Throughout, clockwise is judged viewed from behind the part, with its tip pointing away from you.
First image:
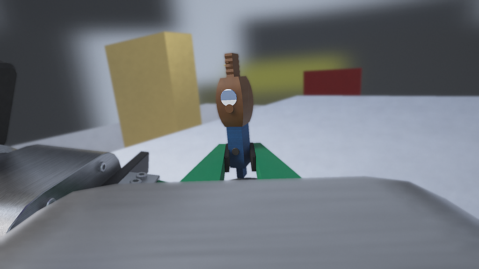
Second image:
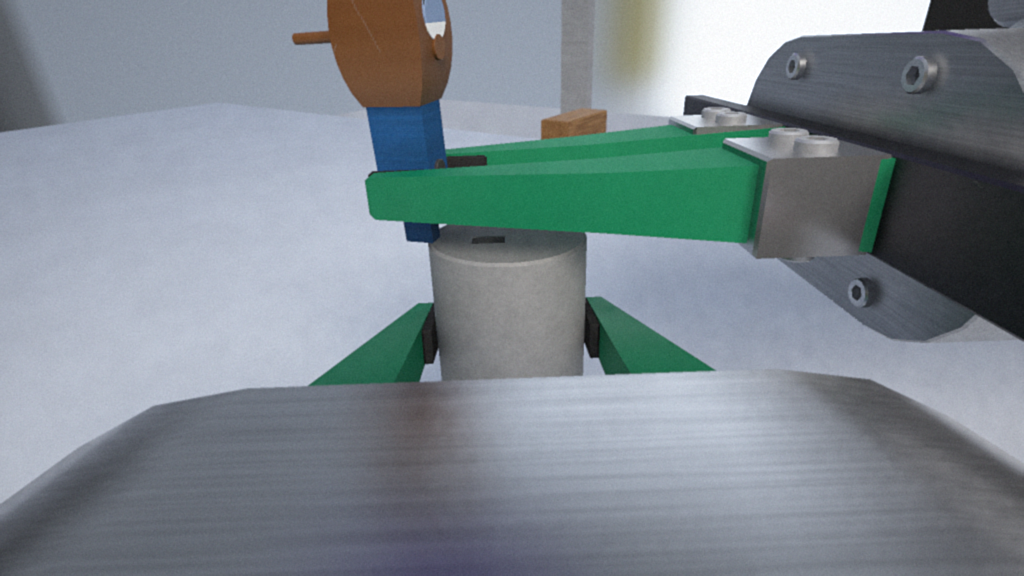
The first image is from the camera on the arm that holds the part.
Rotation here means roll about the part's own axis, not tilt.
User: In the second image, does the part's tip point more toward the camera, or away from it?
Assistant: Away
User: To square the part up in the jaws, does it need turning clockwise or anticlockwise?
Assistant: Anticlockwise
